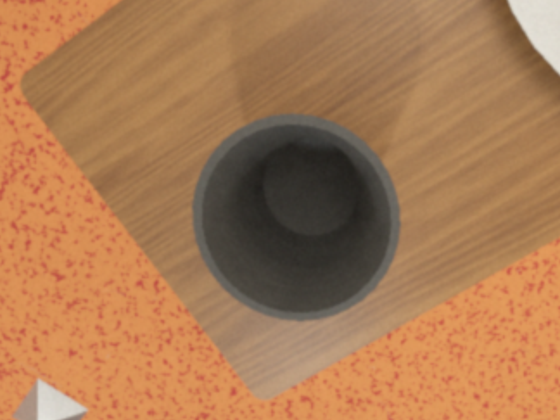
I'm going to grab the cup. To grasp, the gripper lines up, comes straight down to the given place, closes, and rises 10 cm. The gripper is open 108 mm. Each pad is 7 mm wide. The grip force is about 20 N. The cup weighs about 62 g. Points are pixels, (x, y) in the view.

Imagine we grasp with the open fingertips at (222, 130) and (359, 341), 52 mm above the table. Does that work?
Yes.
